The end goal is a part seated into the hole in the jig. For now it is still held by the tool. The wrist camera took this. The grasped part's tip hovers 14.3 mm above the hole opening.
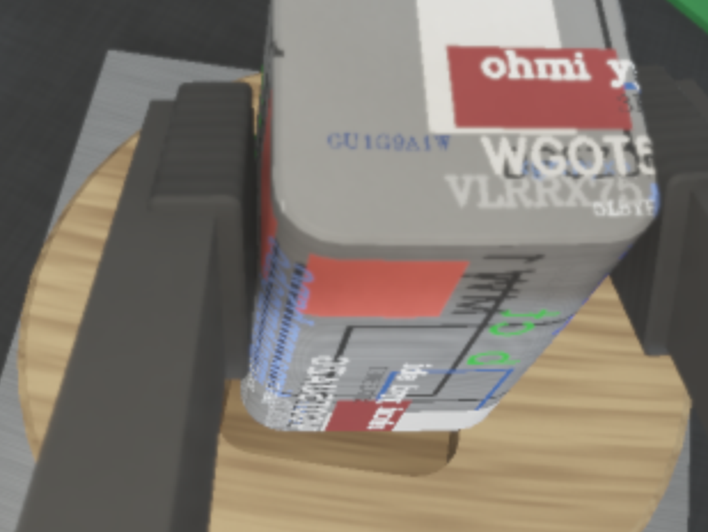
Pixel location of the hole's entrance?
[348, 354]
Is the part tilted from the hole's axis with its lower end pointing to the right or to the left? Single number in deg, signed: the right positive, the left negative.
-5
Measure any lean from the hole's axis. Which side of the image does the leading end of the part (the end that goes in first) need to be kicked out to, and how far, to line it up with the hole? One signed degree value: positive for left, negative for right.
-5°
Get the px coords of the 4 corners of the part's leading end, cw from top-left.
[248, 204], [473, 209], [492, 424], [244, 426]
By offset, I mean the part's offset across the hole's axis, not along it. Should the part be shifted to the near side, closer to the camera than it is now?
Yes
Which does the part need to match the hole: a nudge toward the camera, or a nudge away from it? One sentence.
It needs a nudge toward the camera.
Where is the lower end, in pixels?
[366, 313]
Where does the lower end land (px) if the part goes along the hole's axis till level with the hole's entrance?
[360, 347]
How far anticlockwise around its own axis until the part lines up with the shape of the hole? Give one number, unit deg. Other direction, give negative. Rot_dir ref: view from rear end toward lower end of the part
-10
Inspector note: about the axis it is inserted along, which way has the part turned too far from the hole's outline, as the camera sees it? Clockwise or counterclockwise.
counterclockwise
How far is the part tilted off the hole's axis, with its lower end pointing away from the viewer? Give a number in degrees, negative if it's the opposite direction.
1
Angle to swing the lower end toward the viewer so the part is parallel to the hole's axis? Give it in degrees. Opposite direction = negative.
1
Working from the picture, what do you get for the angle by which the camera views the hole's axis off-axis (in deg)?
21
